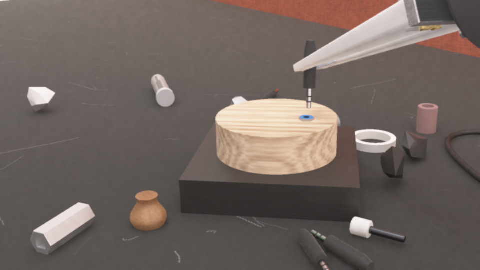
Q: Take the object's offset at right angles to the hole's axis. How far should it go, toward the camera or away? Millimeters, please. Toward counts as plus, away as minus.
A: +4.6 mm
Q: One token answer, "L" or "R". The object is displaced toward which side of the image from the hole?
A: R
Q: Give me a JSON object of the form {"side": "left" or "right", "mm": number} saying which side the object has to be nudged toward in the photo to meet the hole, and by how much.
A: {"side": "left", "mm": 1.3}
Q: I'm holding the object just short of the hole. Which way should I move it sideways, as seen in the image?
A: Left.
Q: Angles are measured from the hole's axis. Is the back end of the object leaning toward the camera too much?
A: No
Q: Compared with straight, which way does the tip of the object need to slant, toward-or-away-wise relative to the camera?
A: Away from the camera
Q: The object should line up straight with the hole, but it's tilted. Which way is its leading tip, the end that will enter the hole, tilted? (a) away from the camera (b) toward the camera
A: b
